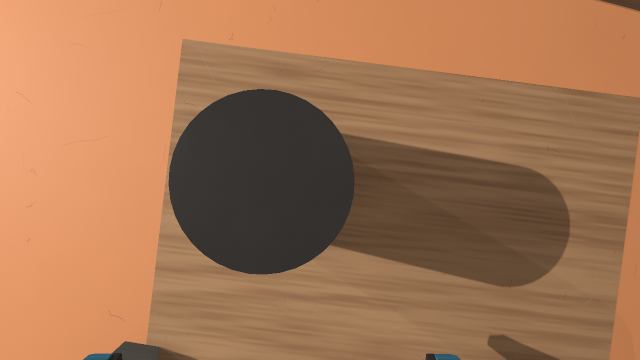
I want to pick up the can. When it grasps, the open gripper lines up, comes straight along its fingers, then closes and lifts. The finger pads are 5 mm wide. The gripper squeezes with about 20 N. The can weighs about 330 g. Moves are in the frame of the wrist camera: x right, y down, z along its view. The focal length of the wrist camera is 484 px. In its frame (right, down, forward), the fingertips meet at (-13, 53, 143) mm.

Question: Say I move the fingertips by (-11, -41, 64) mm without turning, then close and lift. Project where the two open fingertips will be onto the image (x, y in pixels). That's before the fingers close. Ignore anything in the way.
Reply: (158, 206) and (366, 208)

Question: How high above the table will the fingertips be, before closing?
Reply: 87 mm

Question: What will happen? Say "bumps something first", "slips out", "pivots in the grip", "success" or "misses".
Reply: success

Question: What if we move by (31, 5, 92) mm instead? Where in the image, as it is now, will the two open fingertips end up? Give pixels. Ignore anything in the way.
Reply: (264, 299) and (447, 300)

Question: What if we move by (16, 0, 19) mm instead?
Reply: (192, 338) and (459, 339)

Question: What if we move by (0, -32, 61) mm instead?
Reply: (182, 228) and (393, 230)

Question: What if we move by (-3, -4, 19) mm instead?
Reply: (136, 325) and (402, 326)
